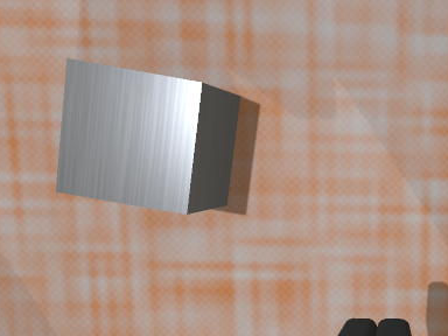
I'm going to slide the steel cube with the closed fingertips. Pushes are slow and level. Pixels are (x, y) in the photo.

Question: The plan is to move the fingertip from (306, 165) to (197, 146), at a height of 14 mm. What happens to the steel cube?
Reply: It slides along with almost no turn.
